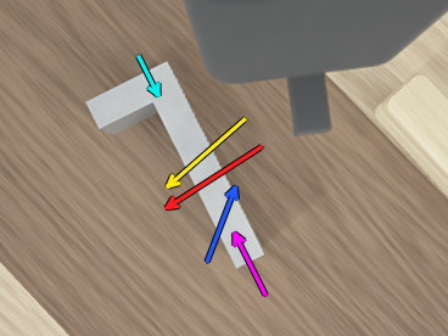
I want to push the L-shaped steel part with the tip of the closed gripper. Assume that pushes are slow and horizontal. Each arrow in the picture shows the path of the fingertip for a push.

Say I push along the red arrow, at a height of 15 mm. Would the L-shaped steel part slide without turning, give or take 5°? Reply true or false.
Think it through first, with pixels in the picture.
The push goes from [260, 147] to [167, 207].
In the picture, it goes mostly left.
The center of mass is at [186, 152].
The push's line passes below the center of mass.
Pushing left, below the center of mass, turns it clockwise.
Answer: false
